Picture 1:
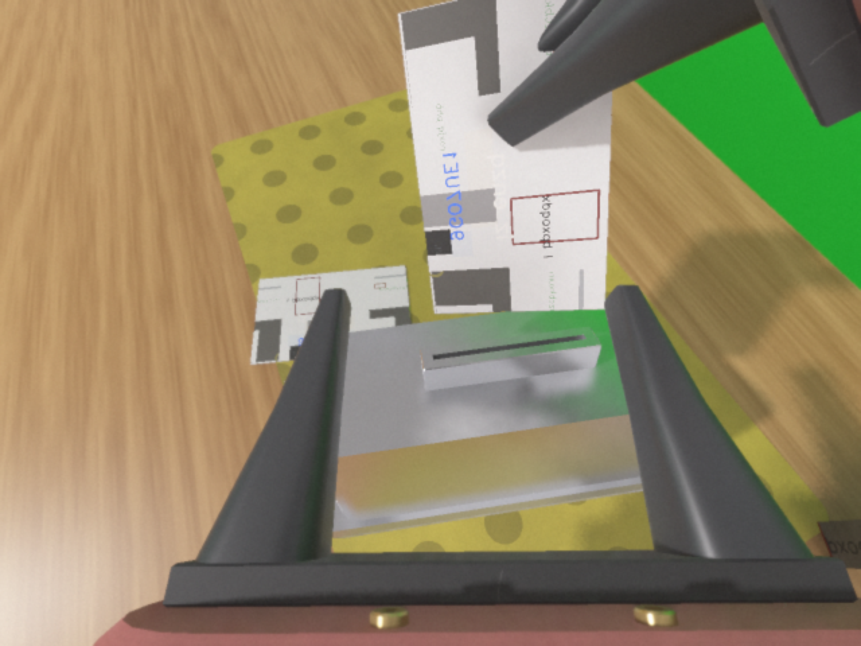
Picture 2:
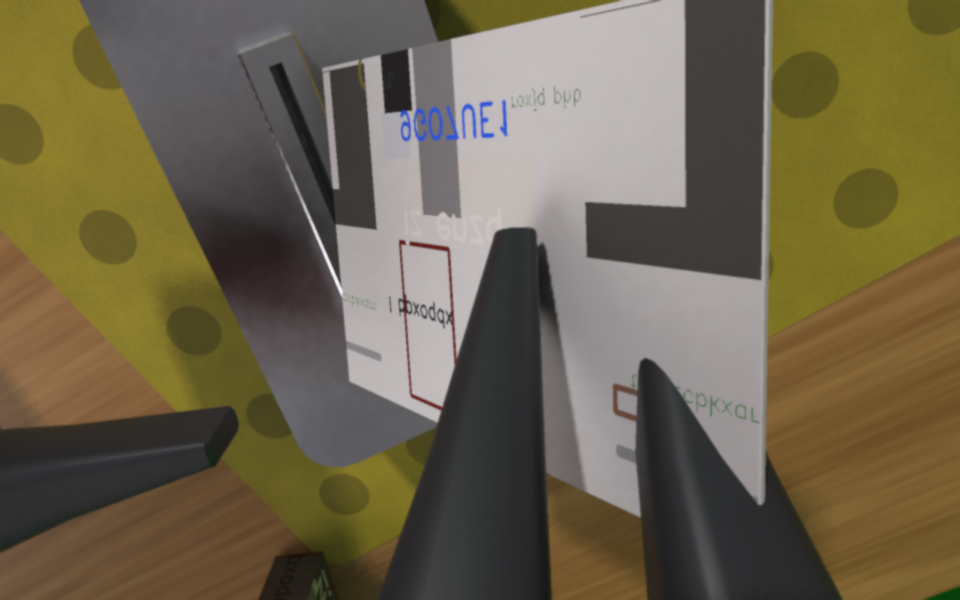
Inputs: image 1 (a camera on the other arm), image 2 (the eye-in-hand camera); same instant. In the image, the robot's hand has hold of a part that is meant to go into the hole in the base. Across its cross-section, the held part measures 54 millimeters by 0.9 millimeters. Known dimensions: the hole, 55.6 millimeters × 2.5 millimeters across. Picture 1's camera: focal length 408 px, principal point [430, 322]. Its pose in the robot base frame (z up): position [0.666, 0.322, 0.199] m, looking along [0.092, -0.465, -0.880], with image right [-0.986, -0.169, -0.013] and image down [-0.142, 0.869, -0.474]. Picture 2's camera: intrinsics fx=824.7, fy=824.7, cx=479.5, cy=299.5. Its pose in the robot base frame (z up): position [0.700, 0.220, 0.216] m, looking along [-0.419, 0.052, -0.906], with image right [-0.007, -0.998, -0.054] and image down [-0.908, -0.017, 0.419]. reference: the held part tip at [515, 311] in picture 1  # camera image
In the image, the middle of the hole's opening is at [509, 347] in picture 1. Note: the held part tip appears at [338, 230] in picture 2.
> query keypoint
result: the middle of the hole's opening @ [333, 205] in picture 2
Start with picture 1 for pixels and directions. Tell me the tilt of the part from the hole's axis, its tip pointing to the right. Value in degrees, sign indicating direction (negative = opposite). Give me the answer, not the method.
+7
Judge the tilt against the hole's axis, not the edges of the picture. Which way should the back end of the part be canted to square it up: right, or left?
It should be canted right.
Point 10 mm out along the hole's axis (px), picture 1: [511, 326]
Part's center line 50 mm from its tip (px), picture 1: [507, 145]
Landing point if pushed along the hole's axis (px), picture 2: [326, 209]
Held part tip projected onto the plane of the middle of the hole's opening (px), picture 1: [511, 350]
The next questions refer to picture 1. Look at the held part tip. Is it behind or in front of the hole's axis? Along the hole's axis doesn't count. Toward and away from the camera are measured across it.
In front
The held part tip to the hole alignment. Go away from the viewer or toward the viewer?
Away
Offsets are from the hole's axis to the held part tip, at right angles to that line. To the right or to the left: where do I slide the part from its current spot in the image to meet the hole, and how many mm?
To the left, 0.6 mm
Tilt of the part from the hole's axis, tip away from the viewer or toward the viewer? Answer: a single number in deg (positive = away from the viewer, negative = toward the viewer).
-19
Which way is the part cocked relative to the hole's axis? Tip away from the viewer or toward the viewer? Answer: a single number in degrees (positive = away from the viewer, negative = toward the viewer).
-19
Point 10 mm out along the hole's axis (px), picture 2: [340, 216]
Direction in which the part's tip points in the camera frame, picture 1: [0.12, 0.93, 0.35]
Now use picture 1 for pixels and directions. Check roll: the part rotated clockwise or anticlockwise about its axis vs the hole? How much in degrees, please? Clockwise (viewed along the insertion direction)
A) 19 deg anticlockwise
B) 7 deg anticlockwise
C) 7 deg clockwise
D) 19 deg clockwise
D
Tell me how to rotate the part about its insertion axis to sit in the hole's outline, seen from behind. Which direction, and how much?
Counterclockwise, 19 degrees
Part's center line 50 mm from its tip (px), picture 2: [516, 255]
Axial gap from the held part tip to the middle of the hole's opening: 17.8 mm
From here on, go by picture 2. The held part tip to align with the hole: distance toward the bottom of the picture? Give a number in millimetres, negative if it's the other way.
-0.6
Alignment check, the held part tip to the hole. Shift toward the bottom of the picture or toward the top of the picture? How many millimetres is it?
Up, 0.6 mm
